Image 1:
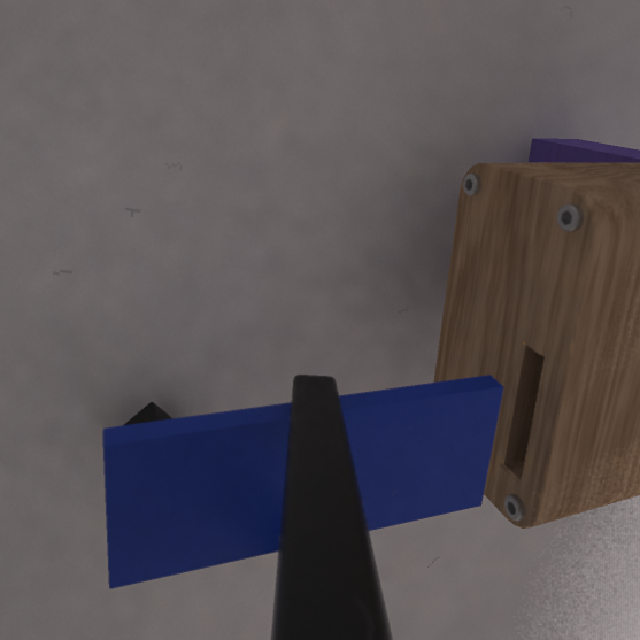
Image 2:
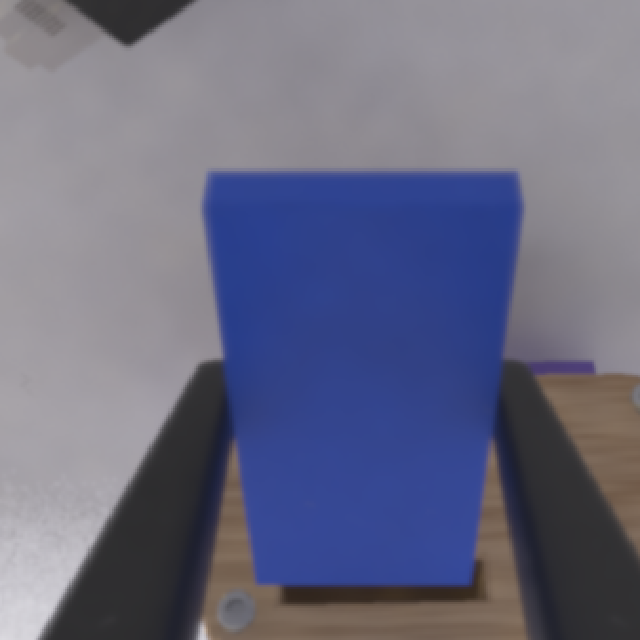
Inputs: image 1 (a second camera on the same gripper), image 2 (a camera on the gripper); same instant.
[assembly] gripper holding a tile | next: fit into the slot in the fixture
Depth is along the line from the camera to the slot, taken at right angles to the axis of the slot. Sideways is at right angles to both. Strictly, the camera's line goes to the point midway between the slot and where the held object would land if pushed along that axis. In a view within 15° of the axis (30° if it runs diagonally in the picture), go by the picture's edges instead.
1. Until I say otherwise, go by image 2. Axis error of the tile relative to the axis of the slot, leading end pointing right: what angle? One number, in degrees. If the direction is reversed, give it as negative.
0

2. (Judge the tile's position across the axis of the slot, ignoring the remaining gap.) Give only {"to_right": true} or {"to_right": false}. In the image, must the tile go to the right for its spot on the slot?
{"to_right": true}

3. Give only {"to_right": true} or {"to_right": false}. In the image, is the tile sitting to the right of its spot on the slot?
{"to_right": false}

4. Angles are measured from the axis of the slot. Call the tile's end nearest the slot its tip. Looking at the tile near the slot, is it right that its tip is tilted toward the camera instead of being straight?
Yes

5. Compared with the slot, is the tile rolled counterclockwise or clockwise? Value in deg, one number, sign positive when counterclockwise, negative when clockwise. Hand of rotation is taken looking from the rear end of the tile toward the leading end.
-1
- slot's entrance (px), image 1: [520, 414]
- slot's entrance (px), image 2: [383, 580]
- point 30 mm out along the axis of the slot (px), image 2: [387, 480]
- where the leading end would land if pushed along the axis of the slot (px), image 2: [362, 598]
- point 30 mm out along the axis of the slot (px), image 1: [397, 439]
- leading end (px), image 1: [486, 441]
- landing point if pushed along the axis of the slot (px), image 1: [525, 432]

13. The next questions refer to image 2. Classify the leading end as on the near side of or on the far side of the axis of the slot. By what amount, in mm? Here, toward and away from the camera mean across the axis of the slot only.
near side, 2 mm
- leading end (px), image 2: [363, 568]
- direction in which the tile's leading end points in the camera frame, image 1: [0.94, -0.03, 0.33]
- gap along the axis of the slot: 10 mm
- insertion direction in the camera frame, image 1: [0.93, -0.04, 0.37]
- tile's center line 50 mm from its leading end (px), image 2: [363, 344]
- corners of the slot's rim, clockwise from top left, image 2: [281, 561], [483, 557], [488, 599], [279, 603]
